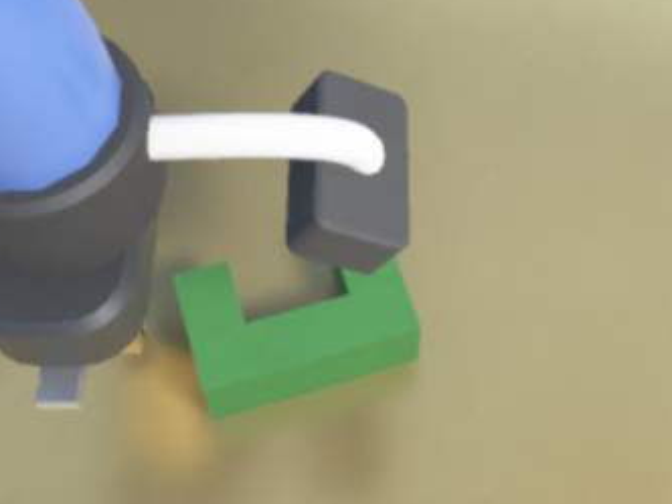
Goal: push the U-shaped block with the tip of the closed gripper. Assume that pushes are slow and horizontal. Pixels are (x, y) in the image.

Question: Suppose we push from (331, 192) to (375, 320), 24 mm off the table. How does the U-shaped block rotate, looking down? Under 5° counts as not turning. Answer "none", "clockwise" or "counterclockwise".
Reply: clockwise
